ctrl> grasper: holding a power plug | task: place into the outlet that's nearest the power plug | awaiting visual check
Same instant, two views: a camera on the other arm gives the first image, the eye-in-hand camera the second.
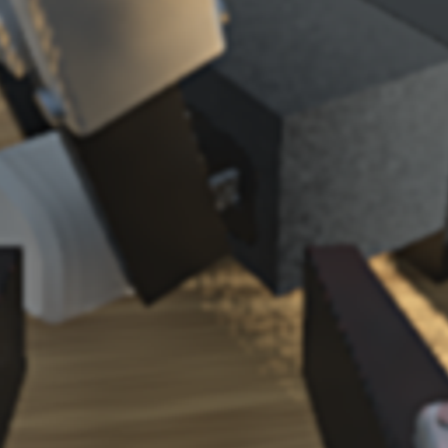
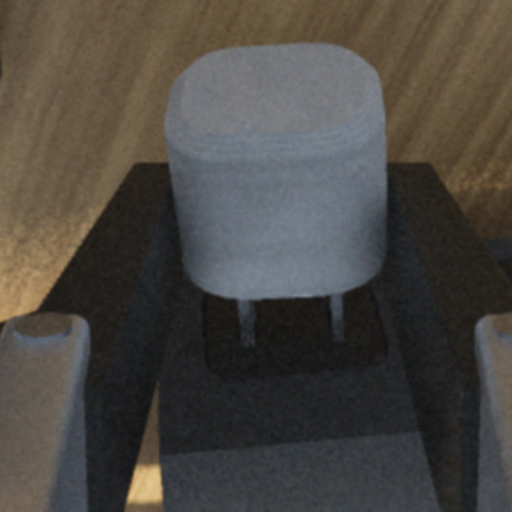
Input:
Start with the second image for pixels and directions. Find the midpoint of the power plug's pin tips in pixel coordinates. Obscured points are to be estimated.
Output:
(293, 329)

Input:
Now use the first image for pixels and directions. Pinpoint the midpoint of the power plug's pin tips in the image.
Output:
(214, 166)

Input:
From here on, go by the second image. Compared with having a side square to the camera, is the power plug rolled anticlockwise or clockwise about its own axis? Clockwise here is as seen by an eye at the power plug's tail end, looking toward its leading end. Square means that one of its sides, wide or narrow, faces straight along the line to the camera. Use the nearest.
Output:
Clockwise

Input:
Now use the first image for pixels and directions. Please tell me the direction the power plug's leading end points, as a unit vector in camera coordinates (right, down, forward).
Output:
[0.83, -0.28, 0.49]

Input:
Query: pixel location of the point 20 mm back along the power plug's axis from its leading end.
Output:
(118, 202)

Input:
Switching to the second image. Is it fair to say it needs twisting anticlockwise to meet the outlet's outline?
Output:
Yes

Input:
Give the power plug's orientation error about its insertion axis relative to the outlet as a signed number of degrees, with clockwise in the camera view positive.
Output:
6.4°

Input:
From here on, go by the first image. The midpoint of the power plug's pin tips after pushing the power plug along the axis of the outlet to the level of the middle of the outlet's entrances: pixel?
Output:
(217, 165)

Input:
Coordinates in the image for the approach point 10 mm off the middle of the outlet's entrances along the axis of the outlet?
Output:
(168, 190)

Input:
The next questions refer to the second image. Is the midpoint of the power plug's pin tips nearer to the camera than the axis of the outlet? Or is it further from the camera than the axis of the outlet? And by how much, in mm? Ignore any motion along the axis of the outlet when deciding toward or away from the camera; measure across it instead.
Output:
1.9 mm nearer

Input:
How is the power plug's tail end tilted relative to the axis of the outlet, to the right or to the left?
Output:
Left

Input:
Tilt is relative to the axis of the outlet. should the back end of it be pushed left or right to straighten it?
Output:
right

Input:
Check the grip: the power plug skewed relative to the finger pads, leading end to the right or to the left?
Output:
Right

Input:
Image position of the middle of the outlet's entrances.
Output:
(292, 324)

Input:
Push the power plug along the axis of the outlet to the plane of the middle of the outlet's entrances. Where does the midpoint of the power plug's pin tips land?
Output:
(293, 333)

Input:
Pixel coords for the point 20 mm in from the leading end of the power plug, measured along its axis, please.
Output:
(284, 219)

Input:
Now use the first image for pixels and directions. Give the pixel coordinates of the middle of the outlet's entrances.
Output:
(216, 174)

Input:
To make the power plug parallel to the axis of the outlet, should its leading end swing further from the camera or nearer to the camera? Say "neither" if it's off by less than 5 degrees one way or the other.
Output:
neither

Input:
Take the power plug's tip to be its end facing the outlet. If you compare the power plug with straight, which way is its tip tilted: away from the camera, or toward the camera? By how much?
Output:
Away from the camera, 3.5 degrees
